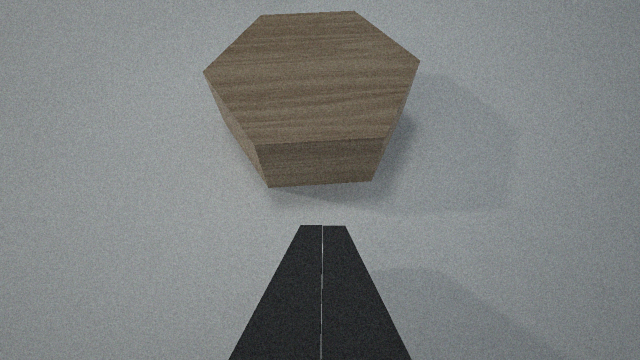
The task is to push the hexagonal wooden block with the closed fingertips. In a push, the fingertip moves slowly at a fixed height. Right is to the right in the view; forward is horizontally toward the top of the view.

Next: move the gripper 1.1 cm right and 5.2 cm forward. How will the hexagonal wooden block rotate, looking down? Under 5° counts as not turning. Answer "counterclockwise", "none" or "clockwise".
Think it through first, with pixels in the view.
The push goes from (322, 238) to (348, 110).
In the view, it goes mostly up.
The center of mass is at (313, 94).
The push's line passes right of the center of mass.
Pushing up, right of the center of mass, turns it counterclockwise.
Answer: counterclockwise
